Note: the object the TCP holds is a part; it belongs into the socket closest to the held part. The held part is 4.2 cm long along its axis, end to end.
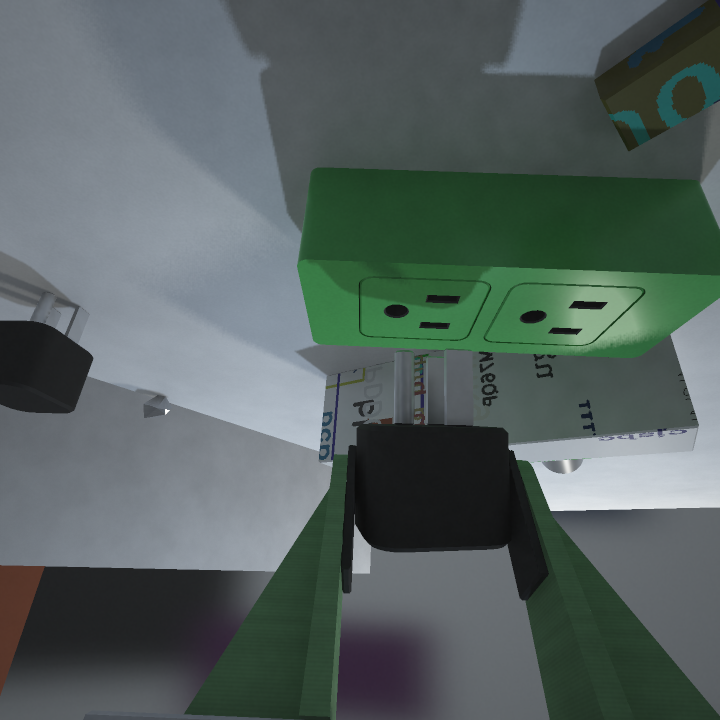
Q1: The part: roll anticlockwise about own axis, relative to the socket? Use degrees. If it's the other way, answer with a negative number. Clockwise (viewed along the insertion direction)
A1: -10
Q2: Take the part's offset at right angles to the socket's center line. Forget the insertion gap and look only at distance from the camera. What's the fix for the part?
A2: Move it away from the camera.
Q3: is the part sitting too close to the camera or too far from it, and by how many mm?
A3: too close to the camera, 2.0 mm
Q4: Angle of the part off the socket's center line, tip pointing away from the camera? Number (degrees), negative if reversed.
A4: -18
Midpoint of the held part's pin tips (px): (427, 352)
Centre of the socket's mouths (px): (418, 312)
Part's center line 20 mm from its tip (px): (427, 435)
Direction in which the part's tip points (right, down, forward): [0.02, -0.99, 0.14]
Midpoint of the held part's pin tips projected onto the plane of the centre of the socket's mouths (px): (426, 307)
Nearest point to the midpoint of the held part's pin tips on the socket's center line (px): (419, 356)
